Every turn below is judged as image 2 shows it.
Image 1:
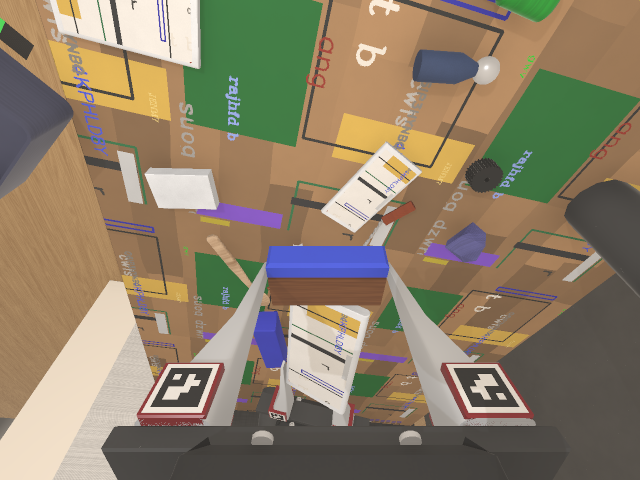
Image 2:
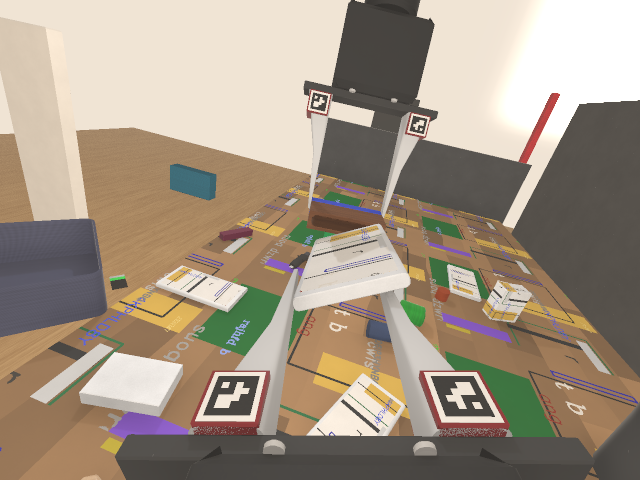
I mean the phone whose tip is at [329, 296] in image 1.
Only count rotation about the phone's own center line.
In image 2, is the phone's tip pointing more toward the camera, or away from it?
Away

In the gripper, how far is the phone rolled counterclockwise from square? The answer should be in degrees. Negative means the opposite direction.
15

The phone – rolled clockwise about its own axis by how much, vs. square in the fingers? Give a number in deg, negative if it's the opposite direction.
-15
